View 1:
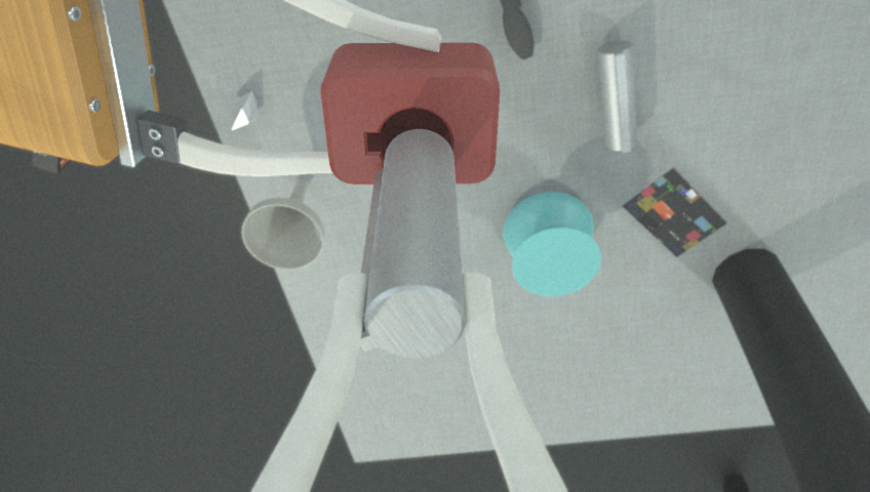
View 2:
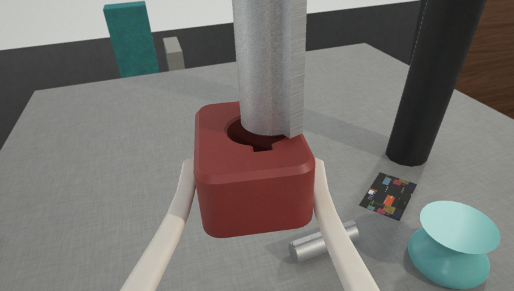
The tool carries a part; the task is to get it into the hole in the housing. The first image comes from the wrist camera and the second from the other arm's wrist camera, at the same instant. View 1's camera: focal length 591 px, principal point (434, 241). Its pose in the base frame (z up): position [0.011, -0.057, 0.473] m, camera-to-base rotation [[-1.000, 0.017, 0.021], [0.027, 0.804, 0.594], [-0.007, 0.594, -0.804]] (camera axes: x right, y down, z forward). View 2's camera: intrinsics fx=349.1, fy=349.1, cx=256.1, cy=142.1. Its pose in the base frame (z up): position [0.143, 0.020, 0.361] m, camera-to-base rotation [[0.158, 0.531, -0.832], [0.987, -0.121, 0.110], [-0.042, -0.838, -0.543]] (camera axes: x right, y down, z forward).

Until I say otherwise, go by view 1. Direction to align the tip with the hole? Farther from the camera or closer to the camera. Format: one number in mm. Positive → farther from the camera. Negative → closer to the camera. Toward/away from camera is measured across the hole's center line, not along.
-6
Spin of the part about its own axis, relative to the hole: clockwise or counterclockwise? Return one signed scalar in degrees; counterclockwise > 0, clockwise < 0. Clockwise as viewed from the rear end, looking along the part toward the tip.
28
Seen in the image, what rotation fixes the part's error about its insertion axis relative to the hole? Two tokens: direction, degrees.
clockwise 28
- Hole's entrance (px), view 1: (414, 143)
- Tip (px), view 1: (419, 159)
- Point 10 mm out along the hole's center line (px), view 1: (414, 157)
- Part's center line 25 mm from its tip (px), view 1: (418, 197)
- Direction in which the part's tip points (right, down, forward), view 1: [-0.01, -0.60, 0.80]
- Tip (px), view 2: (270, 122)
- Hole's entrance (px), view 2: (257, 127)
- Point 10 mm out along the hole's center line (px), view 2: (256, 105)
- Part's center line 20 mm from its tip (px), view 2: (269, 75)
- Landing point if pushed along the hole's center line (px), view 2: (270, 124)
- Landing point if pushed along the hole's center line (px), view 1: (419, 158)
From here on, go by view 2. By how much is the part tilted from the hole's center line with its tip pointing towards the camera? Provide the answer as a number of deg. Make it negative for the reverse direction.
0
